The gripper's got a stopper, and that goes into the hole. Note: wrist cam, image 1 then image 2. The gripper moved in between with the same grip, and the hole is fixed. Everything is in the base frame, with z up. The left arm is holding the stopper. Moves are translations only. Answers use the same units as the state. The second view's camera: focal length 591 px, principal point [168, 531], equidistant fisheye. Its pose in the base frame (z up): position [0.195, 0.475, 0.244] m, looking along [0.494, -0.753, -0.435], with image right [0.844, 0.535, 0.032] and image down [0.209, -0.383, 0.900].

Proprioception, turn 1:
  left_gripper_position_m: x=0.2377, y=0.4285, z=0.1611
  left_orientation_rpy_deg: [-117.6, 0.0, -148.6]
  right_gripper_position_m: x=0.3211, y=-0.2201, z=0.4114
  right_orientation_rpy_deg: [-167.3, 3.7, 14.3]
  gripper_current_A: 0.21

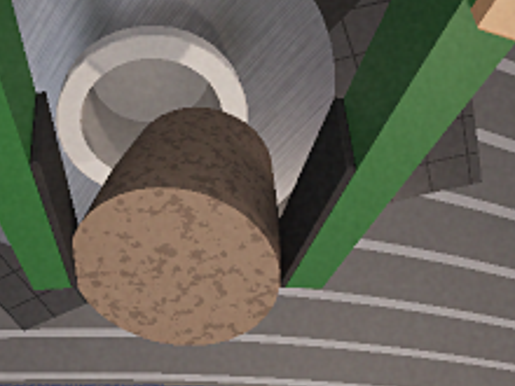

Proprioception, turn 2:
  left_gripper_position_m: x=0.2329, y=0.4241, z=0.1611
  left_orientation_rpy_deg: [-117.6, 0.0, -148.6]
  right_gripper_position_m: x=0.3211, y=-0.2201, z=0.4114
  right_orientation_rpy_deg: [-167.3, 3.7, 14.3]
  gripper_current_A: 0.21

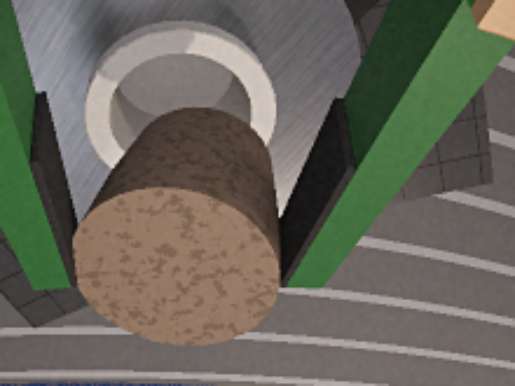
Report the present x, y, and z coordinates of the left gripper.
x=0.2329, y=0.4241, z=0.1611

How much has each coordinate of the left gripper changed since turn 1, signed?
x=-0.0048, y=-0.0044, z=0.0000
